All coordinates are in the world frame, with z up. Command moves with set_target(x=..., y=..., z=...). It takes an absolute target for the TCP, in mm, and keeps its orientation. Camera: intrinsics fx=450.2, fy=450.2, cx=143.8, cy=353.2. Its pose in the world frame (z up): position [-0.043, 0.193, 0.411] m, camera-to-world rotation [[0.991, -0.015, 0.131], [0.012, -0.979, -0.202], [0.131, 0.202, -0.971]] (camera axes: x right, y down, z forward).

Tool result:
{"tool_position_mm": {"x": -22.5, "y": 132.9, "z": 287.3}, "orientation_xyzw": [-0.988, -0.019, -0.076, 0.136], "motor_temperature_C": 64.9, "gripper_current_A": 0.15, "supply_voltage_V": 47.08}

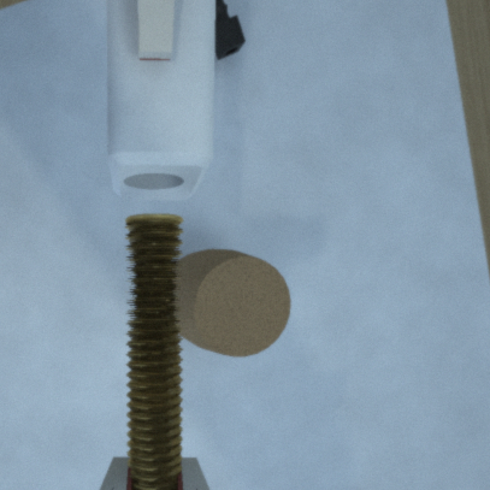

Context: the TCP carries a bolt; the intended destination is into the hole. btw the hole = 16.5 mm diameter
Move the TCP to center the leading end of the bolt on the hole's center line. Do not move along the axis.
set_target(x=-22.0, y=132.5, z=283.1)
